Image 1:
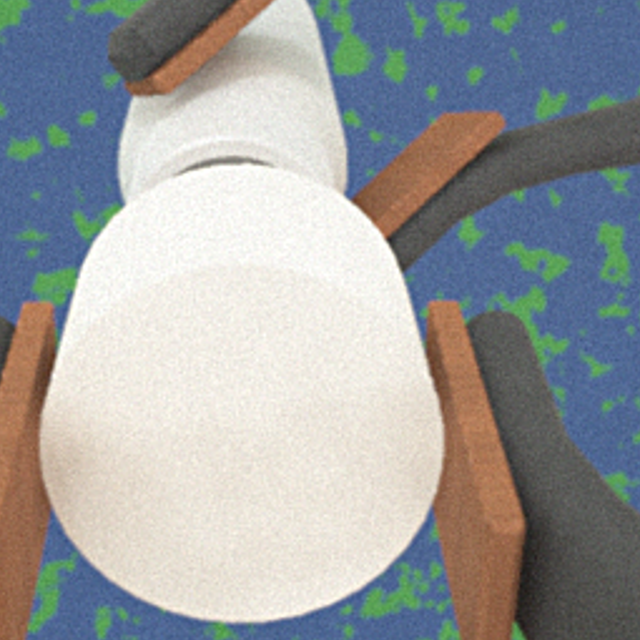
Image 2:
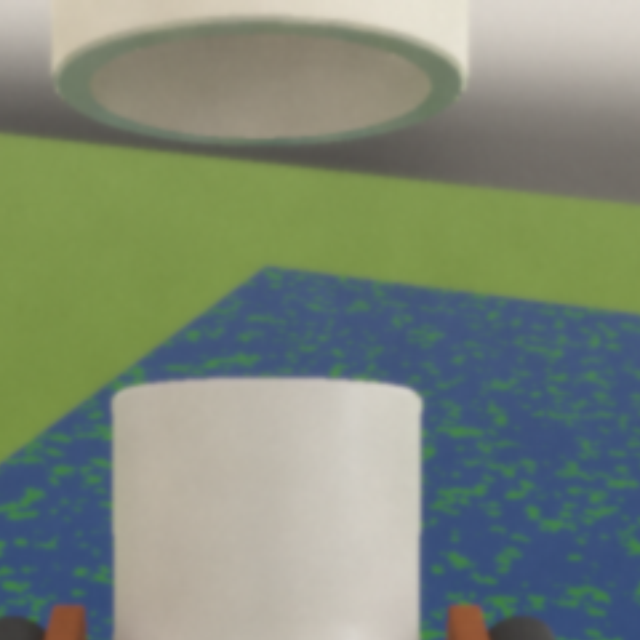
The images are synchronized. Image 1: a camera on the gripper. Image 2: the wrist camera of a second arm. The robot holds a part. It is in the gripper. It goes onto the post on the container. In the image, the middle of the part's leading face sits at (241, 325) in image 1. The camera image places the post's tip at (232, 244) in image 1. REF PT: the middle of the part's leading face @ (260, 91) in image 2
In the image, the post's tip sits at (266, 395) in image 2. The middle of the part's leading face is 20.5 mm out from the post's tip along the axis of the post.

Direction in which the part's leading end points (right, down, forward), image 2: [0.00, 0.99, 0.11]
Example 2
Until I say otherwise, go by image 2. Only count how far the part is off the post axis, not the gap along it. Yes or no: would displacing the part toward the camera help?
No
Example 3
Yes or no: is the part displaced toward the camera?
Yes
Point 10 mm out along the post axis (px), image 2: (266, 250)
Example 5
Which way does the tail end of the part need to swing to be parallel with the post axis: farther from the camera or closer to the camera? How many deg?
0.1° farther
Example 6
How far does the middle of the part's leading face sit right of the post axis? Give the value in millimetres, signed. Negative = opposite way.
-0.5
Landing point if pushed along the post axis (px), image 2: (260, 394)
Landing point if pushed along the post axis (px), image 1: (240, 244)
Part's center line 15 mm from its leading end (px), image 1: (241, 402)
